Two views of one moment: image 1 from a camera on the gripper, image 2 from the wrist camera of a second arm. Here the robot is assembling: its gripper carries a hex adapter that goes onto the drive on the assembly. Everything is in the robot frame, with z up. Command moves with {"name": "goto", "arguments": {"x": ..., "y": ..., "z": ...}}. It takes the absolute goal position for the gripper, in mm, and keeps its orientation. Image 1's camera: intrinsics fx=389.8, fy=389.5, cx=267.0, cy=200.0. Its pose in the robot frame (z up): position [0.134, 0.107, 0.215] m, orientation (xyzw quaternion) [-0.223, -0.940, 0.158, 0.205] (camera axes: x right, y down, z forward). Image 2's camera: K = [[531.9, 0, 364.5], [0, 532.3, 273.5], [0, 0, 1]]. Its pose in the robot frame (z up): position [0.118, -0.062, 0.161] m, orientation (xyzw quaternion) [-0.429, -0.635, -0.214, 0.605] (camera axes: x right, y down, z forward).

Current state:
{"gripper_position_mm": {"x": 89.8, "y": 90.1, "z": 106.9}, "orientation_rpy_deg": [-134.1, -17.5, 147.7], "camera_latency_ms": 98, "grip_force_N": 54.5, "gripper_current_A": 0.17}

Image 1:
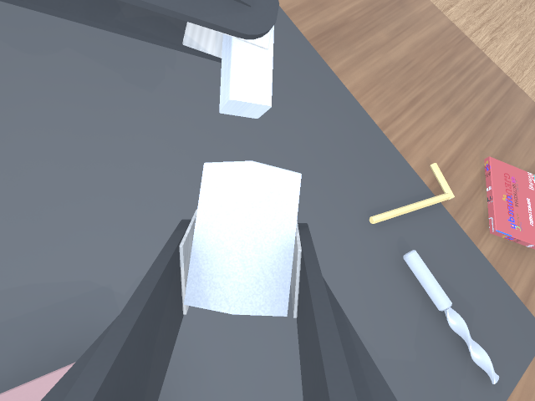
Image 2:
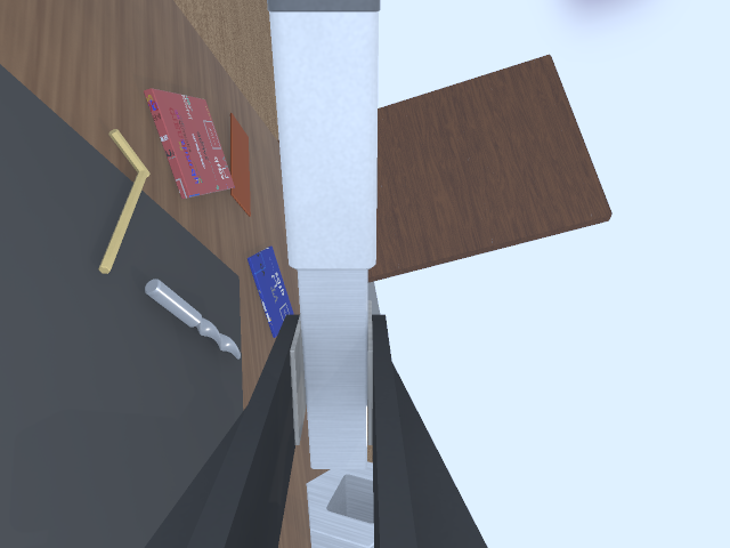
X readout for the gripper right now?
89.8 mm
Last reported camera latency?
98 ms
